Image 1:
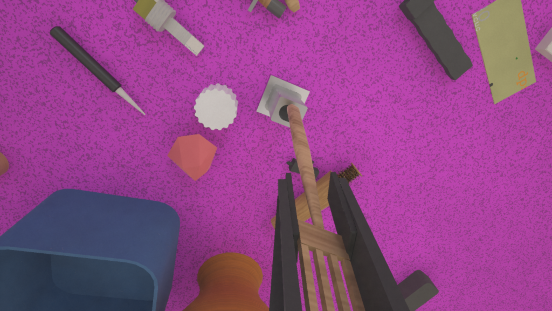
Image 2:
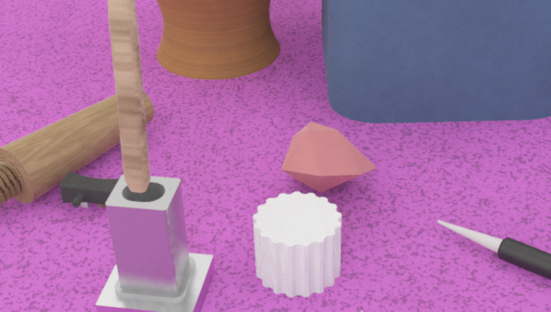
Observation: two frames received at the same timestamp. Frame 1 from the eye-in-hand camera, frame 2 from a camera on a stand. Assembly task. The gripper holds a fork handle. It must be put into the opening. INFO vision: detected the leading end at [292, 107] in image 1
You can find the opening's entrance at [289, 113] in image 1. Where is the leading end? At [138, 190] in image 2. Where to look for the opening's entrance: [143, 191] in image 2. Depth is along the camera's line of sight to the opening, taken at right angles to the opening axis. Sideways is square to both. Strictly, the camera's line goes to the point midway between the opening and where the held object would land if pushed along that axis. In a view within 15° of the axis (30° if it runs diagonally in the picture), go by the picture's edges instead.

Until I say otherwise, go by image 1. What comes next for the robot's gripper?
Swing the fork handle's tail end 7° right and 6° closer to the camera, pivoting on its leading end. Turn it 5° counterclockwise, as seen from its tail end. Shift the fork handle 4 mm left and 4 mm farther from the camera. Then slide it straight in.
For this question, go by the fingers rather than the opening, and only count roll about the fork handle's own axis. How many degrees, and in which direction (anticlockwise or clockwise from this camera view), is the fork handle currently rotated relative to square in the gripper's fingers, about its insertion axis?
28°, clockwise
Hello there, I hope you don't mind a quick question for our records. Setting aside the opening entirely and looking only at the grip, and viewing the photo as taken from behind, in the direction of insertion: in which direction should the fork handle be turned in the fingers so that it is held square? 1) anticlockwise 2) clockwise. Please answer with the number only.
1
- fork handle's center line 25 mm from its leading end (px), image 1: [296, 123]
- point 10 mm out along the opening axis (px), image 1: [291, 117]
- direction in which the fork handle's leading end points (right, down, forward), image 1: [-0.04, -0.53, 0.85]
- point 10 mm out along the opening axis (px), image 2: [139, 166]
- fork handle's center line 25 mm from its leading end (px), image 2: [131, 117]
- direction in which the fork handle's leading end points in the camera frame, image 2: [0.01, 0.92, 0.40]
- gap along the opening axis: 5 mm
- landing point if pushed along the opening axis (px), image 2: [140, 202]
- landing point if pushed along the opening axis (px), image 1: [291, 105]
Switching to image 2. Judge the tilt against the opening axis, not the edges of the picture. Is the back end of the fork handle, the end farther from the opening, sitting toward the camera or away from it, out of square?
Away from it
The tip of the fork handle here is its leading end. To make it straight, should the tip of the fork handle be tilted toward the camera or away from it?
The tip should be tilted 9° away from the camera.
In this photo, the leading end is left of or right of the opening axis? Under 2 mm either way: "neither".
neither
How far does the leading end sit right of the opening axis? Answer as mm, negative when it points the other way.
-2
